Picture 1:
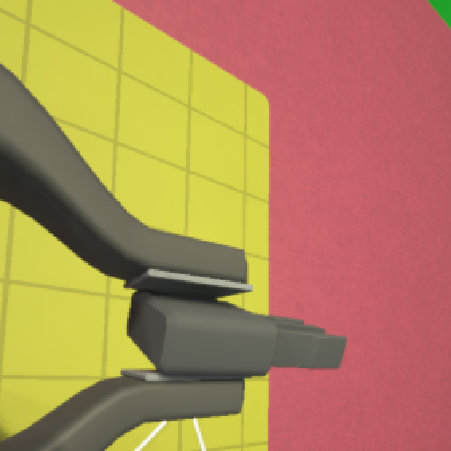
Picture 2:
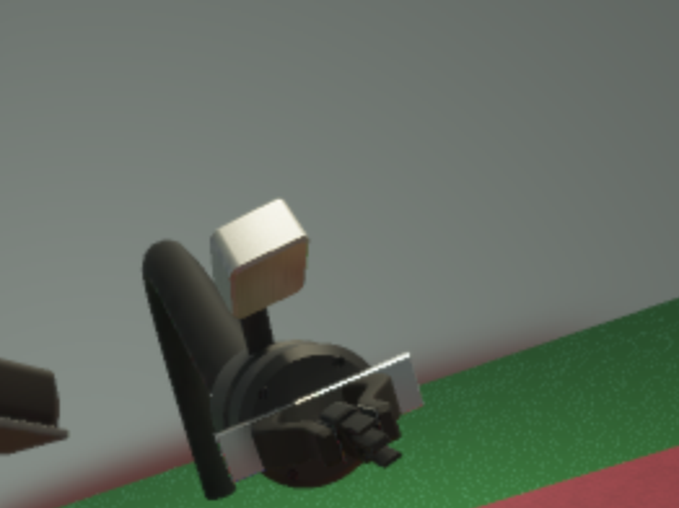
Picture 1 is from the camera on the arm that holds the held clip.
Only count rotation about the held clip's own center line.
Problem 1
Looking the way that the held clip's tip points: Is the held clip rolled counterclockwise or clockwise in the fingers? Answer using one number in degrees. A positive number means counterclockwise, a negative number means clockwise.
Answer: -18

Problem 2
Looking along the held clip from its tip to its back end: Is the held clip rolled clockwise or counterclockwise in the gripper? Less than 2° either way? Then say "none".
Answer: counterclockwise

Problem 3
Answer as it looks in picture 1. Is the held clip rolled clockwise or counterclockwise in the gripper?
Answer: clockwise
